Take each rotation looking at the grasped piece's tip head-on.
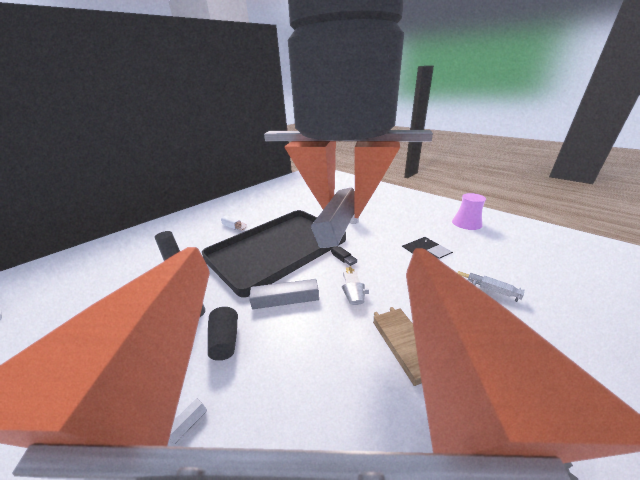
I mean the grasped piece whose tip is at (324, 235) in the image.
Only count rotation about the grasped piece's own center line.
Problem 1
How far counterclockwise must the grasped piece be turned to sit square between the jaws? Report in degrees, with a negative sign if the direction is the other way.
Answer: -18
